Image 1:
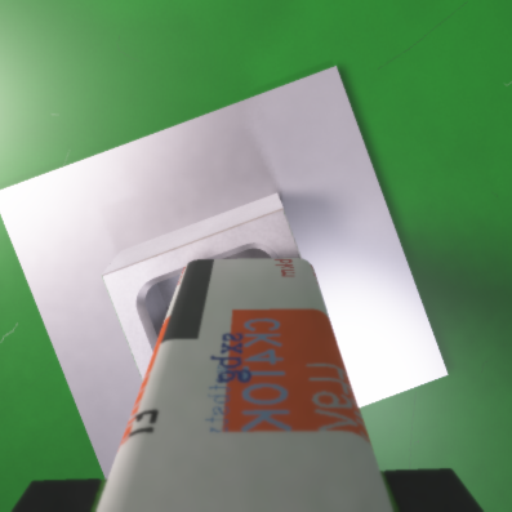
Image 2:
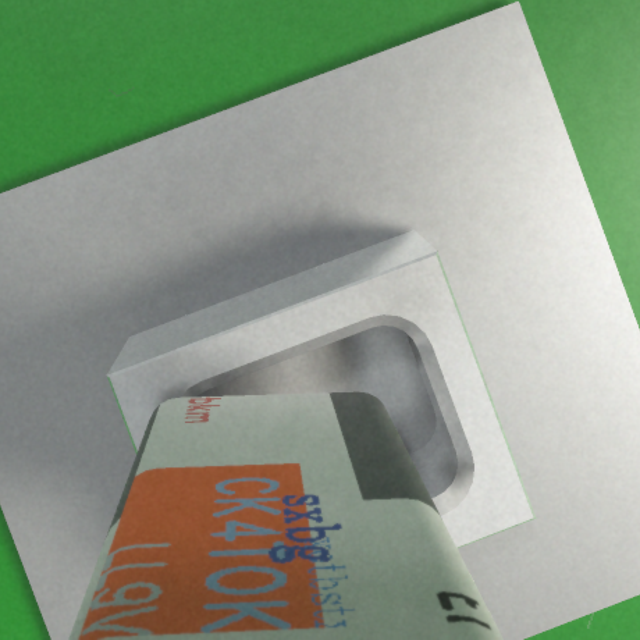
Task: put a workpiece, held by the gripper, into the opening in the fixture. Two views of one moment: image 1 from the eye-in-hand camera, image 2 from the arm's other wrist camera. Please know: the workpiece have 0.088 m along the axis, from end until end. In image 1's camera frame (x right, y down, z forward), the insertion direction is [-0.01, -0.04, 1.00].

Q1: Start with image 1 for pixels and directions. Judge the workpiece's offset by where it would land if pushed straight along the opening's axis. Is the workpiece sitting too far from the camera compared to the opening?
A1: No

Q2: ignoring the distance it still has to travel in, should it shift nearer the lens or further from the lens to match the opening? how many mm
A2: further from the lens, 4.0 mm

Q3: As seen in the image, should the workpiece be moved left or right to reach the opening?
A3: Left

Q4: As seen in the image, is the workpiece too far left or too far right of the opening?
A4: Too far right

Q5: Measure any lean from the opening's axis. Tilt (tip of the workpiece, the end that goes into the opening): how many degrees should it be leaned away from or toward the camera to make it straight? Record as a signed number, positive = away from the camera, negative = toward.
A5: 3°

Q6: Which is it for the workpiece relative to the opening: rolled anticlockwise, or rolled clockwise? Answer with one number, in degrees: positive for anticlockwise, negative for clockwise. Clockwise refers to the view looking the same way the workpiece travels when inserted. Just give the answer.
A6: -19

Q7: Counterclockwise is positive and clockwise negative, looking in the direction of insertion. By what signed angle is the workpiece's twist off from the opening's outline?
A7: -19°

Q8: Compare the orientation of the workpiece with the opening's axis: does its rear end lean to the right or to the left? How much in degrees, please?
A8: 1° left
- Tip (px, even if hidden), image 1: [248, 304]
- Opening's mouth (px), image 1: [219, 315]
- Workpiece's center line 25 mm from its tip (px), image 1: [248, 353]
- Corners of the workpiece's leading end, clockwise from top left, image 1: [184, 261], [311, 259], [312, 347], [187, 348]
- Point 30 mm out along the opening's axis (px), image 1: [214, 371]
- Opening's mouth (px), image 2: [322, 448]
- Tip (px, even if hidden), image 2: [270, 481]
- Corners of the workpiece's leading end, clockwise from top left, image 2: [153, 402], [382, 395], [386, 560], [156, 569]
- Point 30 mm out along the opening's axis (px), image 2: [336, 541]
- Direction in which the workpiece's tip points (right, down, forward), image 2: [-0.04, 0.04, 1.00]
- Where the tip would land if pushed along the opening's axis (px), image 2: [270, 474]
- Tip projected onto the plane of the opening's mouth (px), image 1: [248, 300]

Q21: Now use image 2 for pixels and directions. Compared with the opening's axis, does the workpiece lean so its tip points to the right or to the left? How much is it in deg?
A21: 1° left
